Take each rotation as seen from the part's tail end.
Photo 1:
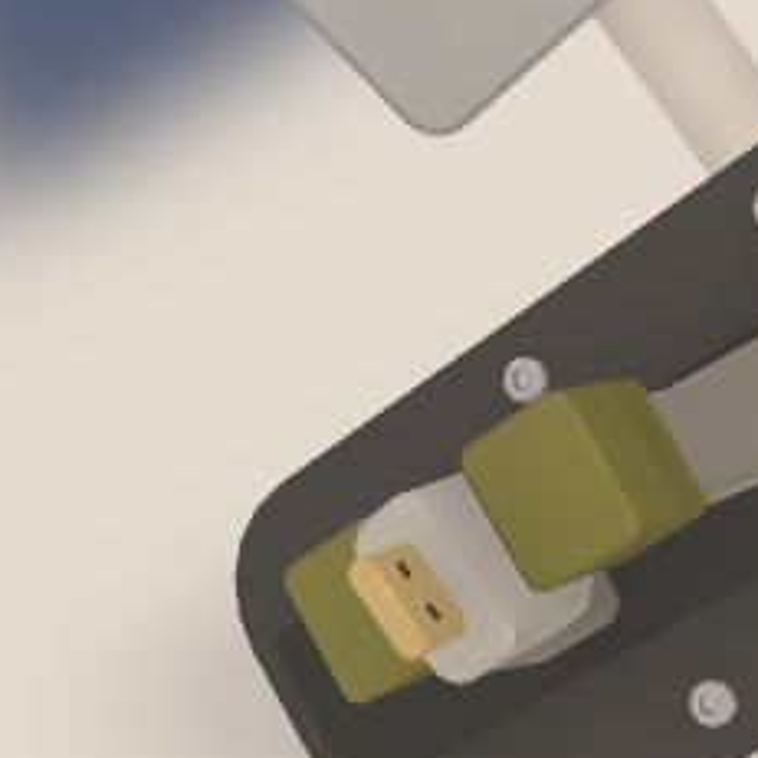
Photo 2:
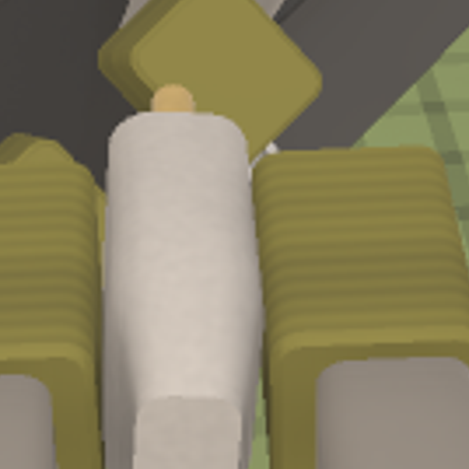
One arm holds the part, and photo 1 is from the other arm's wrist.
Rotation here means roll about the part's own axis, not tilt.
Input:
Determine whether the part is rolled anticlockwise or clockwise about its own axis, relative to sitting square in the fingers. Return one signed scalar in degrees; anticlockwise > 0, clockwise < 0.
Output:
-5.3
